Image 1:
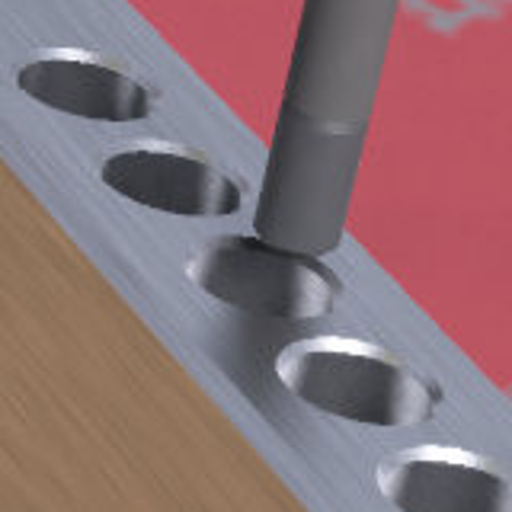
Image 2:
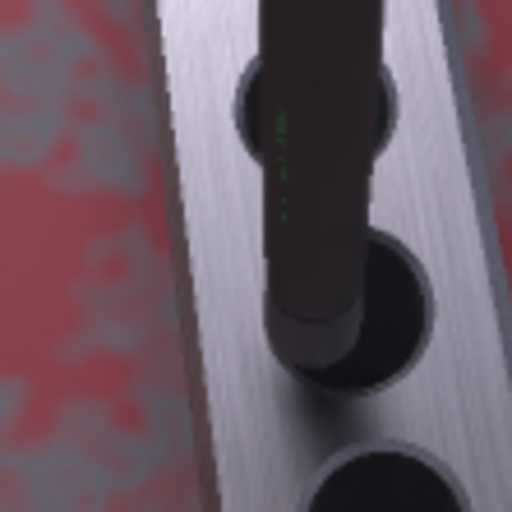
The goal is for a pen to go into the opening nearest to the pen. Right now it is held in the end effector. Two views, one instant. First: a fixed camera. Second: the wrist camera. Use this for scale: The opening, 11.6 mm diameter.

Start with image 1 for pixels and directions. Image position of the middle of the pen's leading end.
[294, 242]
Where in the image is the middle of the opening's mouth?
[263, 276]
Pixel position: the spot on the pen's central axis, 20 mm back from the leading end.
[347, 17]
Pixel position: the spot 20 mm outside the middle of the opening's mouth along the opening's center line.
[322, 51]
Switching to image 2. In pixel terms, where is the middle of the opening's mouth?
[348, 308]
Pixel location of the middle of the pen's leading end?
[313, 323]
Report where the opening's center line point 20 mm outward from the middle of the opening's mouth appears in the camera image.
[346, 219]
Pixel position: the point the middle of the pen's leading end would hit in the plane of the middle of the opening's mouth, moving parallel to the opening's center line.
[313, 331]
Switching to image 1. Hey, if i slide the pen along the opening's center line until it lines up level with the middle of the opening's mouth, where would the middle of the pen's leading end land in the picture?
[287, 267]
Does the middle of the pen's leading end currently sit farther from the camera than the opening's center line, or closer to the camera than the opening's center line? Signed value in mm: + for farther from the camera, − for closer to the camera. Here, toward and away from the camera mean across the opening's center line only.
2.7
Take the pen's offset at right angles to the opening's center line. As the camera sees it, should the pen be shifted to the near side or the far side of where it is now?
the near side
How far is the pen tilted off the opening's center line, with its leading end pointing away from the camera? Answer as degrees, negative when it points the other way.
0.7
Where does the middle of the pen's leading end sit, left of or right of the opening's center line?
right
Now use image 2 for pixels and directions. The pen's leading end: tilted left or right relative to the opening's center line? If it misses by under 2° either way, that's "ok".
ok
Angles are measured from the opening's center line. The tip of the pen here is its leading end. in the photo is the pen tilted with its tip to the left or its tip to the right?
left
